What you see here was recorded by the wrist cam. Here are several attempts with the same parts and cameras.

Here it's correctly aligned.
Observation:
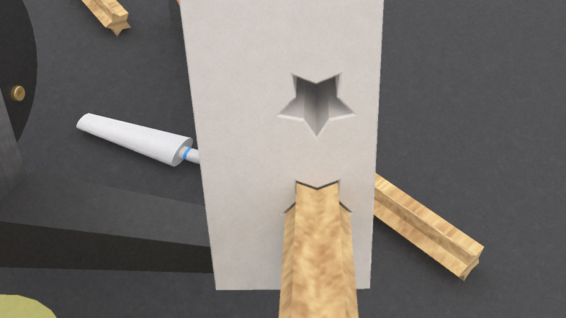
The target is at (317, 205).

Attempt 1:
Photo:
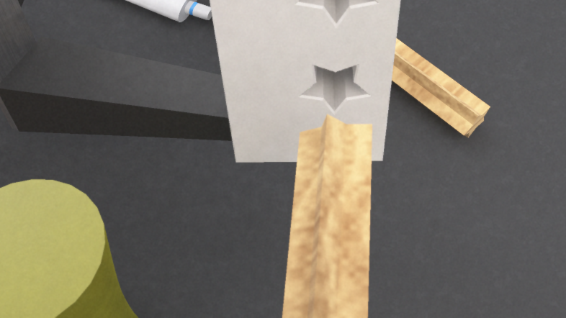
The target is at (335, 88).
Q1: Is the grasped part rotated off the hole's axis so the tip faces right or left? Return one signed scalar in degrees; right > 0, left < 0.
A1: 5

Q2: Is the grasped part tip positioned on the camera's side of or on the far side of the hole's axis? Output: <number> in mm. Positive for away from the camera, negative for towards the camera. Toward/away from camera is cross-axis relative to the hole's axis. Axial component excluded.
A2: -6.5

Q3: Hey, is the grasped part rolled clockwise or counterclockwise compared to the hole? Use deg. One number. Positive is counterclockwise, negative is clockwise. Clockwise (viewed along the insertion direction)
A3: -18

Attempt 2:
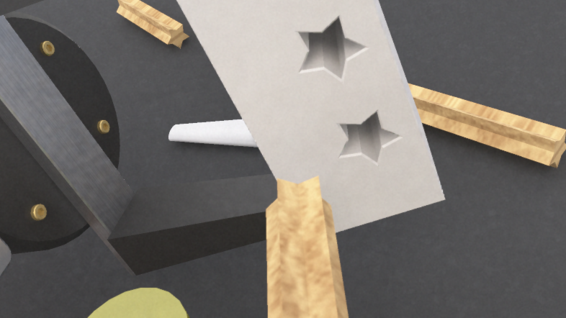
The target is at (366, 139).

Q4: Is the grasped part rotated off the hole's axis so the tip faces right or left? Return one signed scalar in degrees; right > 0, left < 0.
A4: -3

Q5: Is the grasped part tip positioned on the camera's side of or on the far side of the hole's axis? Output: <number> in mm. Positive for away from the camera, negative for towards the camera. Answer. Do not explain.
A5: 3.1

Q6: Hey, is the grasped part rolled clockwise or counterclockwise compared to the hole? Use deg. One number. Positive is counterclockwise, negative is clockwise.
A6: -21

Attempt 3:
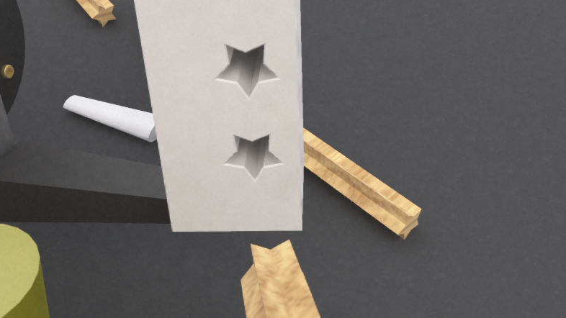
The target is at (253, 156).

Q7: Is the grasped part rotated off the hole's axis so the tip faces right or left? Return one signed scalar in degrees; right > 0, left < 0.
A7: -8

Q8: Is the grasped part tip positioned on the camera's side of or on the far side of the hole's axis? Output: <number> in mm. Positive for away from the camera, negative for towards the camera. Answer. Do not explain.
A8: 8.9

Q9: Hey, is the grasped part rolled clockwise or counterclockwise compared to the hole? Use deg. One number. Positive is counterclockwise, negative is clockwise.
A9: 0

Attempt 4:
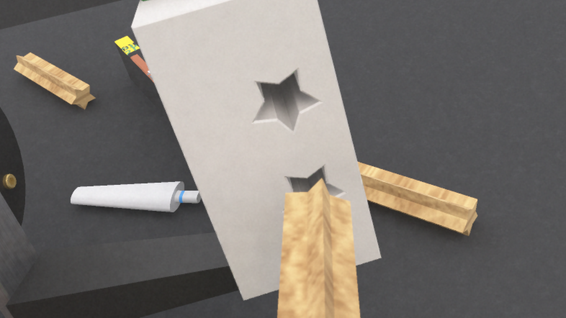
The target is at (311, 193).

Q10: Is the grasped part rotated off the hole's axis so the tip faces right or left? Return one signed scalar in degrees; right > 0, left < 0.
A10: 10

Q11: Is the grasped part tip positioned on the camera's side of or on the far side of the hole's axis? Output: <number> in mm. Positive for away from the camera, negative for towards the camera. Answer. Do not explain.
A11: -4.1

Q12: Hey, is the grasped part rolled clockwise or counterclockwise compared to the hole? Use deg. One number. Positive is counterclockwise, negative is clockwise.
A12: 13

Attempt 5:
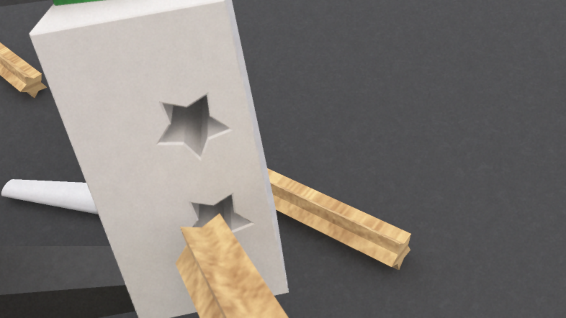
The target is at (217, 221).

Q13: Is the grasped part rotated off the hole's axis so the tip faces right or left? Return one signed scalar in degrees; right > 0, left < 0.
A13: -16

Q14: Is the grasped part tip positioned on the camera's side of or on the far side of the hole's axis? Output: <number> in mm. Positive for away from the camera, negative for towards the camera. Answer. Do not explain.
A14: 0.5

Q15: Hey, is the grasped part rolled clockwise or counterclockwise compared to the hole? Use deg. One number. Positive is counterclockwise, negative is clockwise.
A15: -3

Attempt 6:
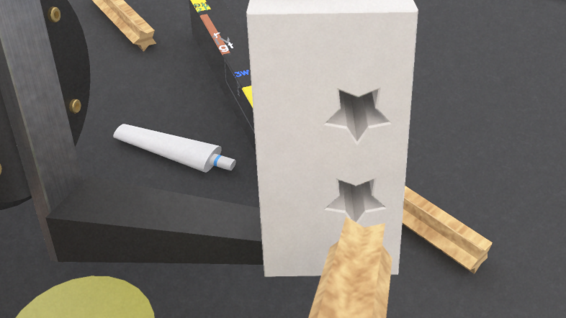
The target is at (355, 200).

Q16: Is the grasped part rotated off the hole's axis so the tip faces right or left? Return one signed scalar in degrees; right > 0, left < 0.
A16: 9

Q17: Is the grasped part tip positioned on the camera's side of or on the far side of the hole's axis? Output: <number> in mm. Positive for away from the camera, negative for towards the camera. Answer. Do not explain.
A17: -2.8

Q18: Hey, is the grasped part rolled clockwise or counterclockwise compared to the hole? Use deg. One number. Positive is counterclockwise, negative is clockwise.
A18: -5
